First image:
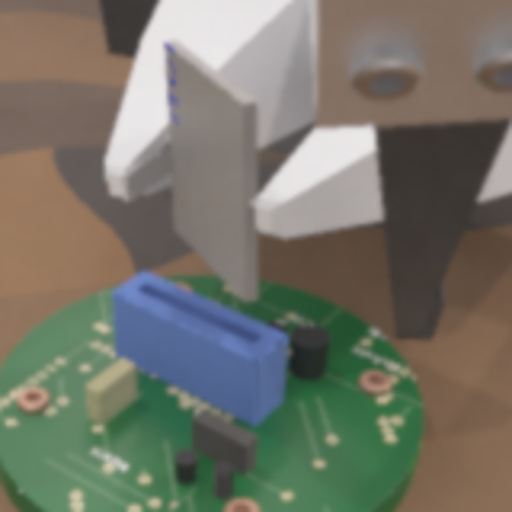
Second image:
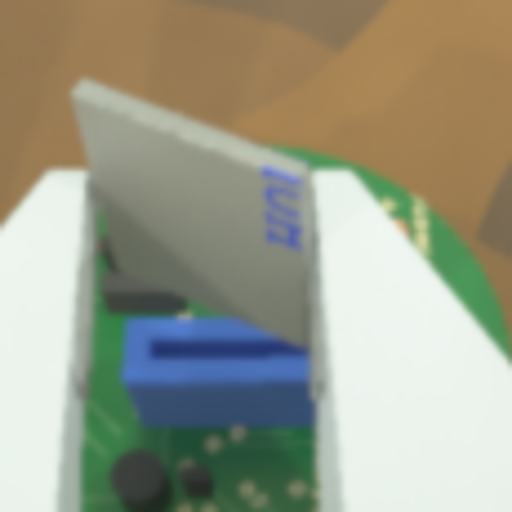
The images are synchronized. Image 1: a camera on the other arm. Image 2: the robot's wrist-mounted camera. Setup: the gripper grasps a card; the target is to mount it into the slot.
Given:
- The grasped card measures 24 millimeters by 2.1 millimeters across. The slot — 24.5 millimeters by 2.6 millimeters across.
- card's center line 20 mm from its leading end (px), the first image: (210, 147)
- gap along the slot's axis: 11.2 mm
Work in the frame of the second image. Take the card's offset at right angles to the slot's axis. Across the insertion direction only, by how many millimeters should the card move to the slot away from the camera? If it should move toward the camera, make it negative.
-1.1 mm
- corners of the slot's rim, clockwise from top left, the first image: (136, 289), (145, 282), (263, 336), (253, 344)
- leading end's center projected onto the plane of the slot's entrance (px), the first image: (212, 321)
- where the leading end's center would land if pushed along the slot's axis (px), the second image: (223, 346)
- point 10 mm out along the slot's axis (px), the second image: (243, 309)
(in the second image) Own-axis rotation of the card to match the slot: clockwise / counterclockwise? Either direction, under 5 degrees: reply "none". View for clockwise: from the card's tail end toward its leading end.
counterclockwise
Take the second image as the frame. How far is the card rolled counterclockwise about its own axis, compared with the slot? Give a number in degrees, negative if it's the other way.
-25
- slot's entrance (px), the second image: (251, 348)
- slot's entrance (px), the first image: (198, 312)
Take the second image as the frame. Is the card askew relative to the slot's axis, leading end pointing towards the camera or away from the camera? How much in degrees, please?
1 degree towards
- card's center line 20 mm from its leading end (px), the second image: (197, 201)
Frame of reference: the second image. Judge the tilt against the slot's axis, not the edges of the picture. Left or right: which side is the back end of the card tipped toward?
Right
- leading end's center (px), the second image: (212, 301)
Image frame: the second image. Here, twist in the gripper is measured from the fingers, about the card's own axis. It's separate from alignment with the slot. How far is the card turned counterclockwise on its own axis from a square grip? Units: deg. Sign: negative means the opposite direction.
-28
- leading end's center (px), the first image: (214, 263)
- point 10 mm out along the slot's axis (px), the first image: (198, 261)
